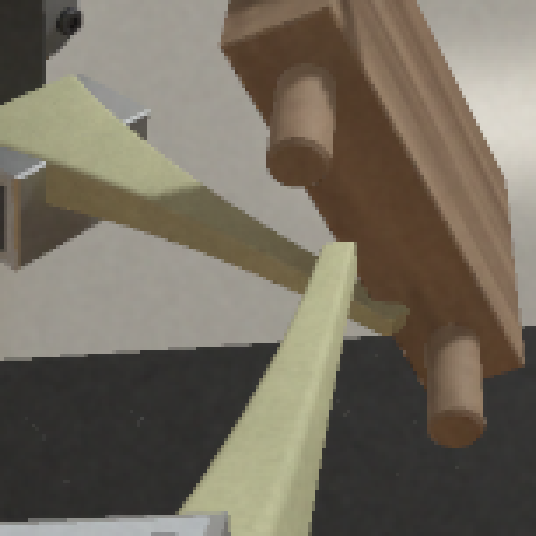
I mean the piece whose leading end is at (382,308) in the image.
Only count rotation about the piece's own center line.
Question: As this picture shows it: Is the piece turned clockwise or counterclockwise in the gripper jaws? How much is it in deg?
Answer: 29° counterclockwise
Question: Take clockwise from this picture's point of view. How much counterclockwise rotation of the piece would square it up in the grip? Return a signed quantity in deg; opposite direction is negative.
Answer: -29
